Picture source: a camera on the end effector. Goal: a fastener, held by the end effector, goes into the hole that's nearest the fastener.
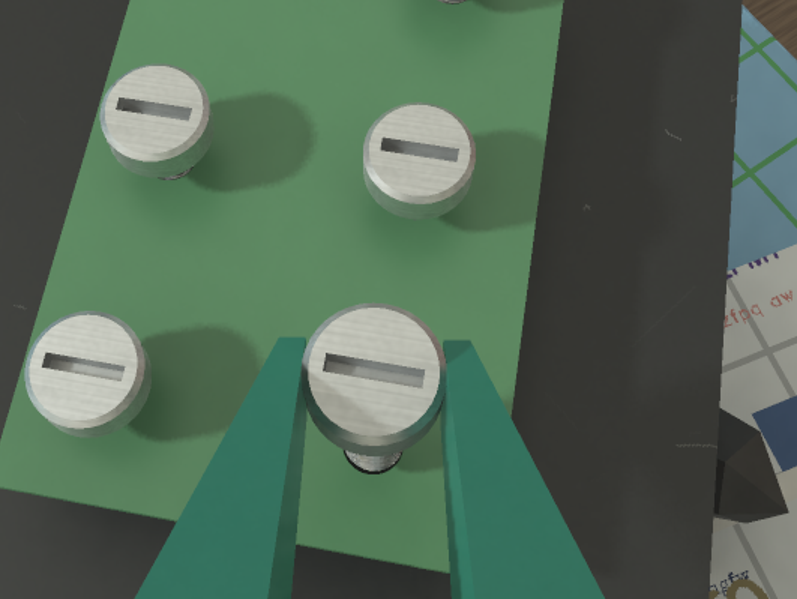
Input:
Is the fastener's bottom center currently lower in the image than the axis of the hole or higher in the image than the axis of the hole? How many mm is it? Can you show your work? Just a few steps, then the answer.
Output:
Bottom at (374, 441), hole at (373, 443)
Gap along the axis ≈ 4.8 mm
Pushed straight in, it lands at (374, 448)
Its miss has a component of 5.4 px toward the bottom of the picture
Scale that way ≈ 7.53 px/mm
Offset = 5.4 / 7.53 = 0.7 mm
So: Lower, 0.7 mm
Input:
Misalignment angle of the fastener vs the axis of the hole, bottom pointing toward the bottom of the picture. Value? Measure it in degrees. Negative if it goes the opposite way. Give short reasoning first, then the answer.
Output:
Bottom at (374, 441)
30 mm back along its center line: (373, 381)
If it were straight, that would be at (375, 382)
The difference has a component of 0.5 px toward the top of the picture
At about 9.2 px/mm, that's 0.5 / 9.2 = 0.1 mm
Its top leans asin(0.1 / 30) = 0° that way
So: 0
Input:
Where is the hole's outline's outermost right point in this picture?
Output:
(403, 443)
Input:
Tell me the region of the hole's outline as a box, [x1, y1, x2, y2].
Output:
[342, 413, 403, 474]
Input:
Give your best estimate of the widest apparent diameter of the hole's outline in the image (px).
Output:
62 px
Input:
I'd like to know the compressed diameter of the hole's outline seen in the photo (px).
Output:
61 px
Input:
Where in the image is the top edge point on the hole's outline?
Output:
(372, 413)
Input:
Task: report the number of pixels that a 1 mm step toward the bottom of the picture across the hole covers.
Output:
7.5
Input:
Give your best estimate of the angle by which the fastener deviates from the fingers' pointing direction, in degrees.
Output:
47°
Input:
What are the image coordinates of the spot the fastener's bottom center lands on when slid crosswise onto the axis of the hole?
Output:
(373, 435)
